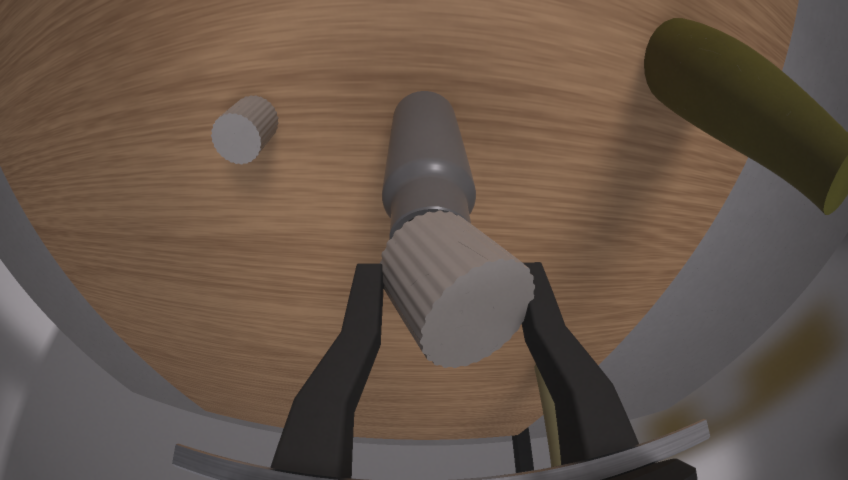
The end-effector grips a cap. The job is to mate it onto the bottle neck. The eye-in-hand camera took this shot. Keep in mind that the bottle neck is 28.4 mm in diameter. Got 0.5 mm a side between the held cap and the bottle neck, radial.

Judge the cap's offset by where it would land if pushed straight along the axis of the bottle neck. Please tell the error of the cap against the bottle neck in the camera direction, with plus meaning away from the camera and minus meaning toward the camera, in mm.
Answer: -2.4 mm
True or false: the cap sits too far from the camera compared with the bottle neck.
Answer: False
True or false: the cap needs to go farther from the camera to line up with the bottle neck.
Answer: True
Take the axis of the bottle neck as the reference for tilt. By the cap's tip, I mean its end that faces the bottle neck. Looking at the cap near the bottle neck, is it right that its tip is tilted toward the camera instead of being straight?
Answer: No
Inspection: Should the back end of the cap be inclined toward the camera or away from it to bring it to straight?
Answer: The back end should be inclined 13° away from the camera.
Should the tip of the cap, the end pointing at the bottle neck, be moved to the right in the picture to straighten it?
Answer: Yes
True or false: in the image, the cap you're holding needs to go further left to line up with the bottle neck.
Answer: False
